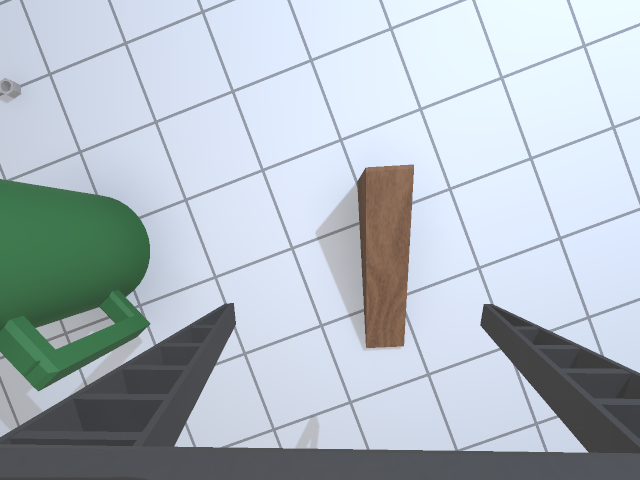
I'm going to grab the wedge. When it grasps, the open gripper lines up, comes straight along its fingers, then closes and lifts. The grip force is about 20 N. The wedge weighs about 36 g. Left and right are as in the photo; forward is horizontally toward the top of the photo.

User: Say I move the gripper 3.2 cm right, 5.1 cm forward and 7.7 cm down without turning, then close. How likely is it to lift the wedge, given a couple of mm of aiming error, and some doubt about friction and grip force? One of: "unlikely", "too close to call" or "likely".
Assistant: likely

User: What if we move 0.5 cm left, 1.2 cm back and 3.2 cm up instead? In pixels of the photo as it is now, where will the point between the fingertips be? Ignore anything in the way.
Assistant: (349, 406)

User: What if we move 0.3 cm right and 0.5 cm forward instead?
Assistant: (364, 299)

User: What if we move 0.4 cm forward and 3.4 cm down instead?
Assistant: (349, 283)

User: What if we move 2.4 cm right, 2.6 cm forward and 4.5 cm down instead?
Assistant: (396, 235)
